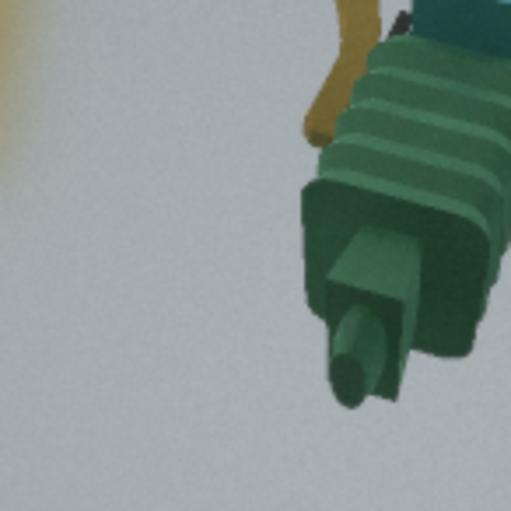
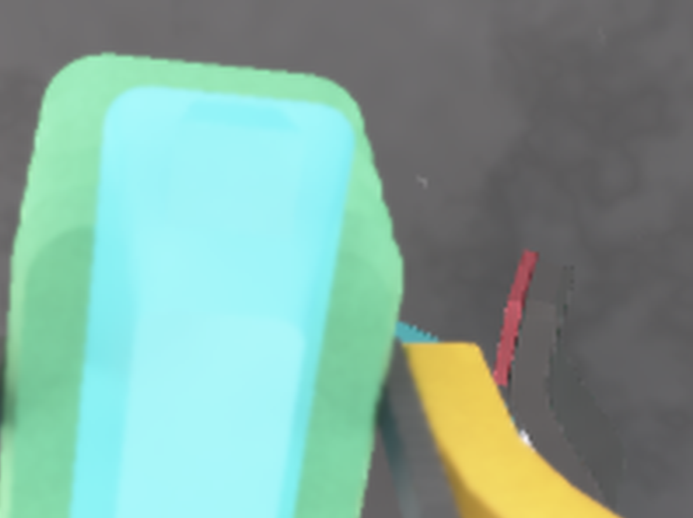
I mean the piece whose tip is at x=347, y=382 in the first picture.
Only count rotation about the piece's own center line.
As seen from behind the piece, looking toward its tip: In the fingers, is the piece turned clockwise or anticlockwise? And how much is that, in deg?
clockwise, 6 degrees

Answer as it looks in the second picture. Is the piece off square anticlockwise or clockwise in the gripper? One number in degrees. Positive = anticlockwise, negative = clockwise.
-6
